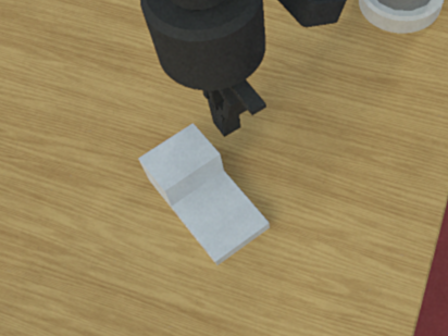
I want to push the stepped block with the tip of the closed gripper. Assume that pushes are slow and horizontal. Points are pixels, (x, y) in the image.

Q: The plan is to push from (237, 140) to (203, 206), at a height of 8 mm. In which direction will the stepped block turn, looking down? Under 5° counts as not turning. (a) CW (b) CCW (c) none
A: a
